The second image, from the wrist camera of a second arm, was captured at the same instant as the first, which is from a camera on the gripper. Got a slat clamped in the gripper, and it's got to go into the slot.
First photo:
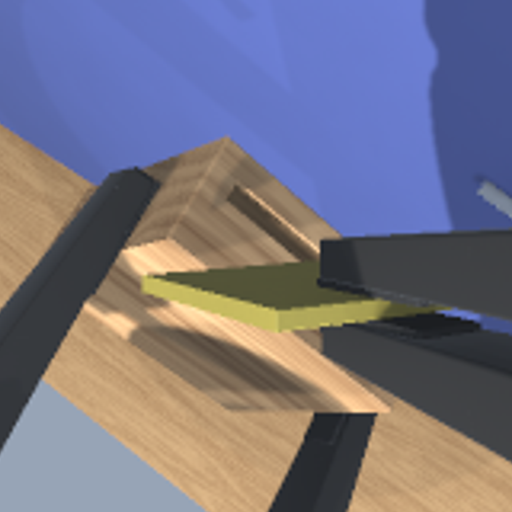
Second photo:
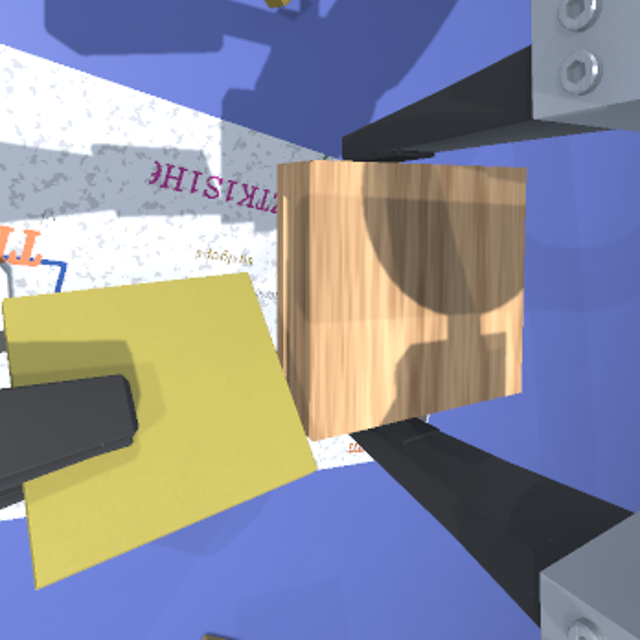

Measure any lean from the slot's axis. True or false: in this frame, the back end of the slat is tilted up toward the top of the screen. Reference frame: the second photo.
False
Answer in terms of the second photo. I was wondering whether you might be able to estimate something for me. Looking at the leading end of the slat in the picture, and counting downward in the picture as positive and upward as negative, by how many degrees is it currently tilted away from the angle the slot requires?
-4°
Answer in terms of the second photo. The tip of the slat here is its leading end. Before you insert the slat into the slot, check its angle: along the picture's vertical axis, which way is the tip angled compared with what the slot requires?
Up
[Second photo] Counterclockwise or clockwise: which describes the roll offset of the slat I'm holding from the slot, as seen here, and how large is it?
Counterclockwise, 39°.
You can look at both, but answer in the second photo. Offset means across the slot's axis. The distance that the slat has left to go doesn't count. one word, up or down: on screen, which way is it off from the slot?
down
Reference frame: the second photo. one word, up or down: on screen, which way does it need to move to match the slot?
up
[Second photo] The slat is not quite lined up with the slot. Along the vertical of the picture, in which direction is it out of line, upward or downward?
Downward
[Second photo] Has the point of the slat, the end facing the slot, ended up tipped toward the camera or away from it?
Away from it
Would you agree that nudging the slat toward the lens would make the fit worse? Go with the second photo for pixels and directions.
Yes
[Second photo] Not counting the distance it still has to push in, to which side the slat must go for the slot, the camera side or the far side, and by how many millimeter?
To the far side, 8.1 mm.
